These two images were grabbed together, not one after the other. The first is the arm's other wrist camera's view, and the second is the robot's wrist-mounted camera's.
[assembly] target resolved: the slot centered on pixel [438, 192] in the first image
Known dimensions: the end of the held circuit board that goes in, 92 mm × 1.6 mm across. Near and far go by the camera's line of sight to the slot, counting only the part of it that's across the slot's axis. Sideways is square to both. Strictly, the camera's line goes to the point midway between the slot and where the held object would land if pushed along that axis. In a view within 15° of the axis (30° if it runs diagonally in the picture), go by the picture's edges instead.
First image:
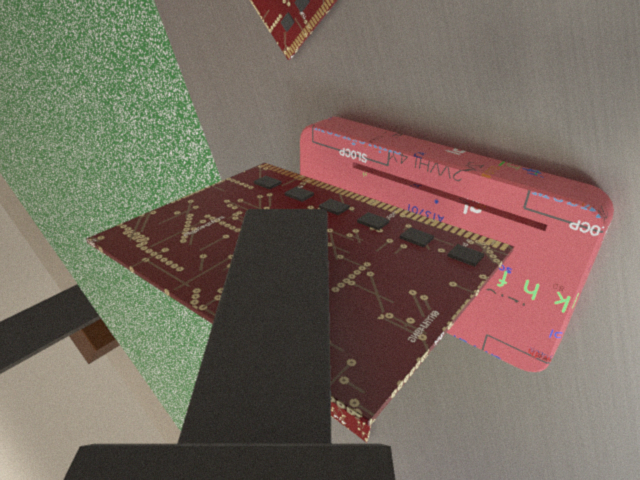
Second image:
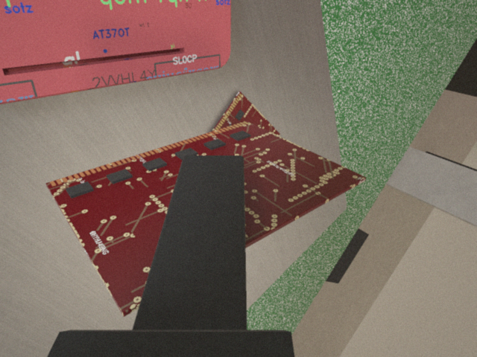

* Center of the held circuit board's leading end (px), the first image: [369, 199]
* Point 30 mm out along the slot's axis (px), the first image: [404, 218]
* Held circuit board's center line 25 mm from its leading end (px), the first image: [319, 230]
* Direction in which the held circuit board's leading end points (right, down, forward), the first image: [0.62, -0.42, 0.66]
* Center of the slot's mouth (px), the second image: [106, 59]
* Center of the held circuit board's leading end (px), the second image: [162, 148]
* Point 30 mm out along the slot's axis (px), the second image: [130, 71]
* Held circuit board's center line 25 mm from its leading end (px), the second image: [194, 171]
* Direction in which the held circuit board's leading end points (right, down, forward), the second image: [-0.62, -0.42, 0.66]
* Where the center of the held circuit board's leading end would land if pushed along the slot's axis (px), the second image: [106, 106]
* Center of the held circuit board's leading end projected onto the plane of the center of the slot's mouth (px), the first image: [457, 143]

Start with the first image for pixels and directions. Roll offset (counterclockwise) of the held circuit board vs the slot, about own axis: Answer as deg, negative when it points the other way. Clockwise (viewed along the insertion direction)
+1.5

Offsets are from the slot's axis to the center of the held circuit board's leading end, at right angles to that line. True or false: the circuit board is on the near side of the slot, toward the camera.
True

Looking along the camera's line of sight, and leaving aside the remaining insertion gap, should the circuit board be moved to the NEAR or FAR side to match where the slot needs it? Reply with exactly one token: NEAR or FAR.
FAR
